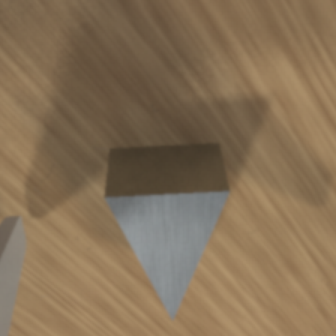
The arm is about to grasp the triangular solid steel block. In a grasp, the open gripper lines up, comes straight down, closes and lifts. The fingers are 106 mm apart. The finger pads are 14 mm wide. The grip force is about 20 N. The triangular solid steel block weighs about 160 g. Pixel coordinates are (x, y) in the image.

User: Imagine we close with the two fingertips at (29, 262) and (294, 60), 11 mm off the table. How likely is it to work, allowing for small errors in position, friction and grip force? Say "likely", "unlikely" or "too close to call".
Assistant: too close to call
